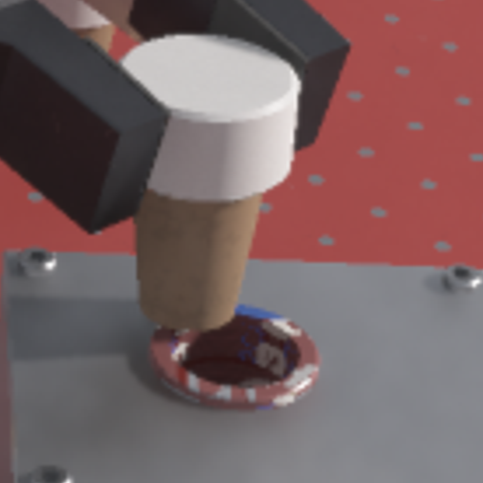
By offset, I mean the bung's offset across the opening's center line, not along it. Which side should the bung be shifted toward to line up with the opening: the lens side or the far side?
the lens side
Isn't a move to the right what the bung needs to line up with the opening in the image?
Yes
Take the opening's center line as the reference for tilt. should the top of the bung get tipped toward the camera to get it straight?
yes
